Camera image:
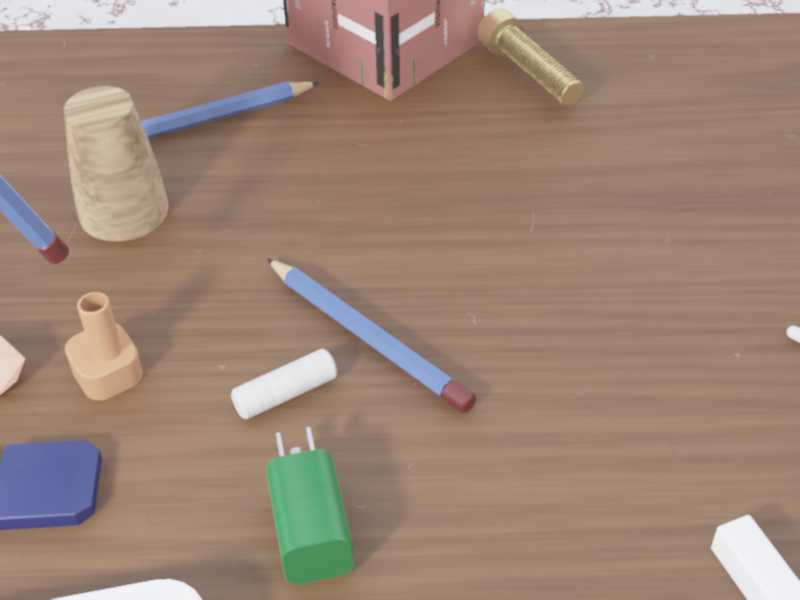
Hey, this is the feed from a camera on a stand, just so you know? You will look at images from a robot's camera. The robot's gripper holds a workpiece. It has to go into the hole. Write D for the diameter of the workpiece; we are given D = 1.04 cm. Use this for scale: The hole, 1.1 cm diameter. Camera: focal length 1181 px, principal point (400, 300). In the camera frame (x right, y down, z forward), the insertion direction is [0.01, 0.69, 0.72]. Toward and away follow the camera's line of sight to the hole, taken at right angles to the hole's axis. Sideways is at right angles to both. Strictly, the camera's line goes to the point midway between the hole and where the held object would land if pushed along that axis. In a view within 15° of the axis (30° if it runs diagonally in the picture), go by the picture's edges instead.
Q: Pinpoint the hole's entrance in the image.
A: (92, 302)
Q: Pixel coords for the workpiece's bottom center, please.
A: (58, 254)
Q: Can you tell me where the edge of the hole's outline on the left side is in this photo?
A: (80, 306)
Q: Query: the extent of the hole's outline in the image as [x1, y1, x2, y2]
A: [79, 293, 105, 312]
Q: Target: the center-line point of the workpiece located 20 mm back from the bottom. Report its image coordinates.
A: (35, 229)
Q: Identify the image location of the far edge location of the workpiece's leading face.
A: (56, 247)
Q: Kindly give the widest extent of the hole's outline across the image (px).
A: 26
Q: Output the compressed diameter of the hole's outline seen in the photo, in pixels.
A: 18
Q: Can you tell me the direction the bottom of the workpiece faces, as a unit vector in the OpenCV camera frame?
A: [0.24, 0.48, 0.84]
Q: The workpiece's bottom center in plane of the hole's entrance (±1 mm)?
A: No
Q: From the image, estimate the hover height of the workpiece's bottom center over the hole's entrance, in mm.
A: 17
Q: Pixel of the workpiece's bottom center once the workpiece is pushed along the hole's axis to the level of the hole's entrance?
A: (67, 282)
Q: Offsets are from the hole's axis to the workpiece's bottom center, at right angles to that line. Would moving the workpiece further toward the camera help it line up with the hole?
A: Yes
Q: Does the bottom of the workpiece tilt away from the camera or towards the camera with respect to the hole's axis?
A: Away
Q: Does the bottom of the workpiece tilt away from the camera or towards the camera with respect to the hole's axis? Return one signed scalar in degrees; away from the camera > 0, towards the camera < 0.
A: 7.9
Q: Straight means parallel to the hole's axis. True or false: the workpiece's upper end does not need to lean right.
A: false
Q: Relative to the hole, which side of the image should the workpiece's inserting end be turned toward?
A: Left
